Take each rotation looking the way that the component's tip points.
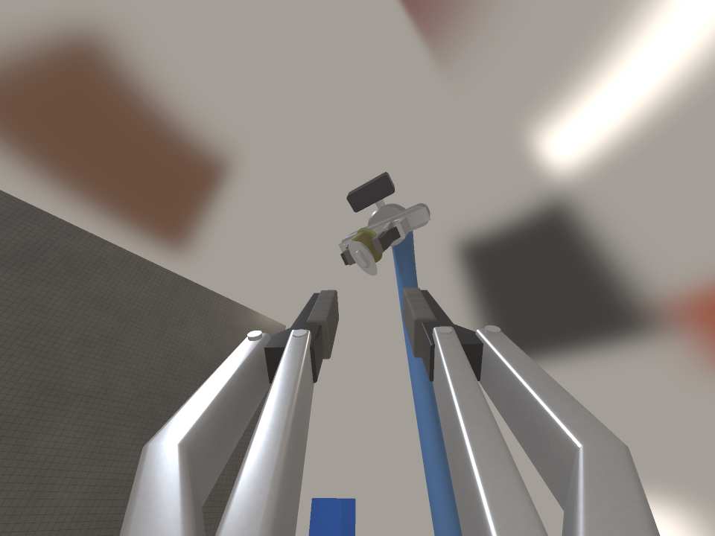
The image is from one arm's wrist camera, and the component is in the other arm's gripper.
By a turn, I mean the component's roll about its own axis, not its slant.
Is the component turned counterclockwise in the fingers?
No
